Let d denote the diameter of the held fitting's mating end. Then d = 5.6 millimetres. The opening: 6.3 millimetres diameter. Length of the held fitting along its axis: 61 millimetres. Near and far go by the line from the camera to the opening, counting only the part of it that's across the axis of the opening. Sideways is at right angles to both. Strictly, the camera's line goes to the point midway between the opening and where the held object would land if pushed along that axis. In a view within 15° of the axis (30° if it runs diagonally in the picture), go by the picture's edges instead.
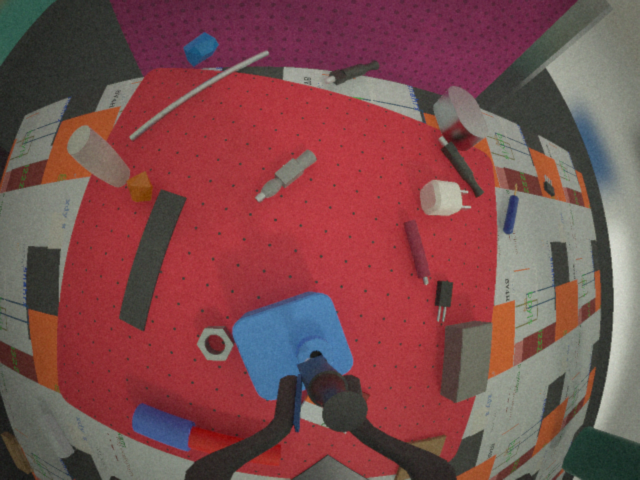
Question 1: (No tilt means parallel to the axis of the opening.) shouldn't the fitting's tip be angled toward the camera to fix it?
yes
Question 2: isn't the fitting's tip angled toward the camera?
no
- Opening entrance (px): (316, 356)
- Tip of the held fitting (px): (309, 363)
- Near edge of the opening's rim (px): (313, 351)
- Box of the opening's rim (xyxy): [309, 350, 322, 362]
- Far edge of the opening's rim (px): (319, 361)
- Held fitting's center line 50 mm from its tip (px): (334, 398)
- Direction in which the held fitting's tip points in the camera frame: [-0.16, 0.31, 0.94]
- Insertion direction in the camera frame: [-0.18, 0.19, 0.97]
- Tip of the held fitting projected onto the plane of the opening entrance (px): (308, 360)
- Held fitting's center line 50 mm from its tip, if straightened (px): (337, 417)
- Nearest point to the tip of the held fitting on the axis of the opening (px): (318, 359)
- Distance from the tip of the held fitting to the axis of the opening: 4 mm
